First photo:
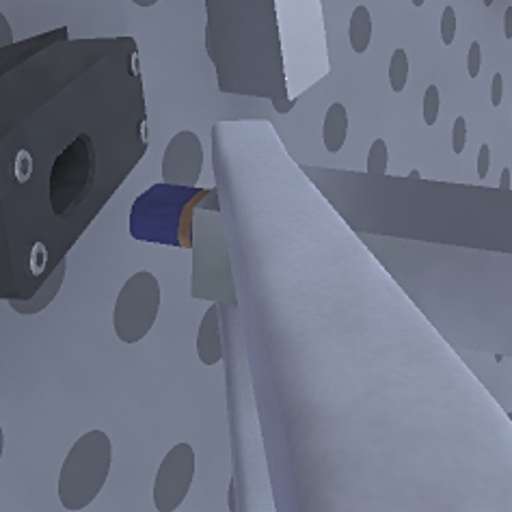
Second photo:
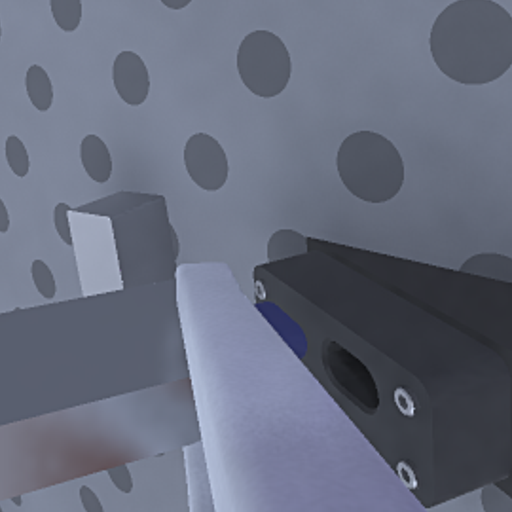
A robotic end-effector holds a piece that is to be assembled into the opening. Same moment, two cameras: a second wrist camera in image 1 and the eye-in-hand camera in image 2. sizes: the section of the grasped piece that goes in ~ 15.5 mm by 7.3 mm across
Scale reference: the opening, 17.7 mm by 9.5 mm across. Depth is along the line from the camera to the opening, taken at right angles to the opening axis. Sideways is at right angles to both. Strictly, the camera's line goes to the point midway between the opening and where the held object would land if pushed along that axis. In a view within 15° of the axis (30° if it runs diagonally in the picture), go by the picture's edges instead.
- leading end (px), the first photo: [145, 209]
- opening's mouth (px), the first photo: [73, 174]
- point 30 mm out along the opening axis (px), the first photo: [246, 175]
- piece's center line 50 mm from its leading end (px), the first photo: [444, 254]
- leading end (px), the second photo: [285, 329]
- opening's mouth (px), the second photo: [348, 375]
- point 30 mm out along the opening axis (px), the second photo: [211, 418]
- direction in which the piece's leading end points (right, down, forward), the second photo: [0.92, -0.11, 0.37]
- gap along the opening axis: 9.5 mm
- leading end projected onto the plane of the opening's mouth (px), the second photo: [325, 317]
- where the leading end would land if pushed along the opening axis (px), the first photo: [96, 208]
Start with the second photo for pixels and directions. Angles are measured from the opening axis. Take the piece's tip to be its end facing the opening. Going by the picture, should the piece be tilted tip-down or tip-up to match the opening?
tip-up
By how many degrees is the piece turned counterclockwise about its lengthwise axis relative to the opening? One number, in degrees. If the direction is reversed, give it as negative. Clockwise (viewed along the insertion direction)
-8
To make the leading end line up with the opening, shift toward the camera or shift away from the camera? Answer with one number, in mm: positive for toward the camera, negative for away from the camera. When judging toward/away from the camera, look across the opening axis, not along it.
0.3
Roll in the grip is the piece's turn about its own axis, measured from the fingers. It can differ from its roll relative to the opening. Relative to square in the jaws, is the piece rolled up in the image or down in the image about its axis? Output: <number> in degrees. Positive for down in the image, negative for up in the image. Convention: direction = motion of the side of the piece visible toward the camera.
8
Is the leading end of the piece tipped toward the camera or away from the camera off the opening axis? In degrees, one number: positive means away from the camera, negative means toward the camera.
7
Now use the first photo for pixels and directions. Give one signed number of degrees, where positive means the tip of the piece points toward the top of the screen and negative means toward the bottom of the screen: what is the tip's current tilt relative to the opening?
7
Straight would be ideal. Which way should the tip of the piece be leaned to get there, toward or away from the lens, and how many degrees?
Toward the lens, 2°
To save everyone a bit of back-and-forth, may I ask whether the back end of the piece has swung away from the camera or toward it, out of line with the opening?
Toward
